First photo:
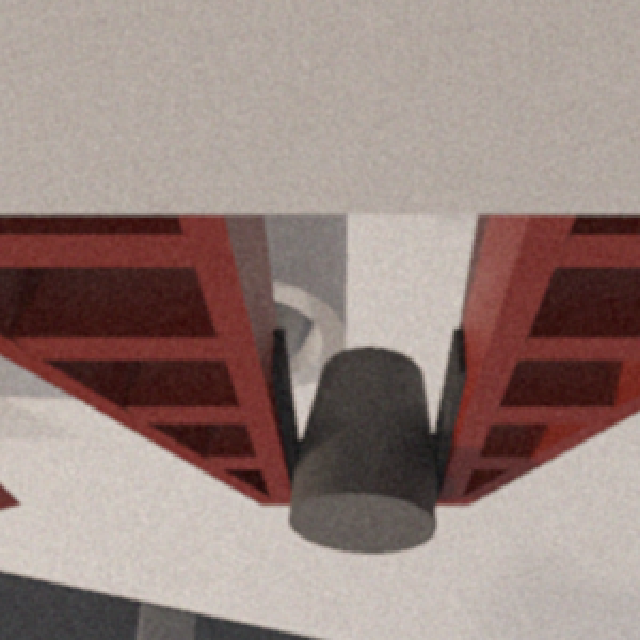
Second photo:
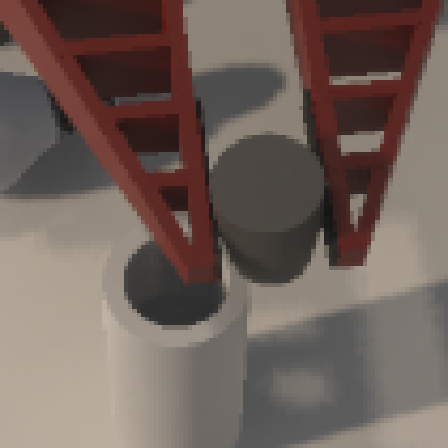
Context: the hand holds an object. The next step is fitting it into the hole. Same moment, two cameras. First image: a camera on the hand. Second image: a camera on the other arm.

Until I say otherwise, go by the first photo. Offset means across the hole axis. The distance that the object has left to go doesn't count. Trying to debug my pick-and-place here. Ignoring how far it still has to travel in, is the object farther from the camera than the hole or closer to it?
Closer

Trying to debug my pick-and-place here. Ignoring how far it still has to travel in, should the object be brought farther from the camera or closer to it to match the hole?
Farther

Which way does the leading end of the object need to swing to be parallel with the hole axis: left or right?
left

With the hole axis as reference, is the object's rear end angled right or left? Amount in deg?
left, 4 degrees

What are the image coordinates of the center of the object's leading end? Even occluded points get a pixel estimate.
[372, 378]

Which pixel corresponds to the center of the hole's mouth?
[257, 341]

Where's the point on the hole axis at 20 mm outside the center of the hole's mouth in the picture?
[249, 465]

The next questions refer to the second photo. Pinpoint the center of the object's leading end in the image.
[271, 248]

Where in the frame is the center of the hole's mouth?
[176, 279]

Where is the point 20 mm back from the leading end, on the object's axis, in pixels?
[267, 190]

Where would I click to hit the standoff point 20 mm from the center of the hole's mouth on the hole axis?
[176, 223]

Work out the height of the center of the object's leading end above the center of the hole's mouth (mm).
7 mm

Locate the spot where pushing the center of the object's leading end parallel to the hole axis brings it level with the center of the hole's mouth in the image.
[269, 267]

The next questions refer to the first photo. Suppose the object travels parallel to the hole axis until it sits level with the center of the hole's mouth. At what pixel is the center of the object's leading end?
[372, 338]
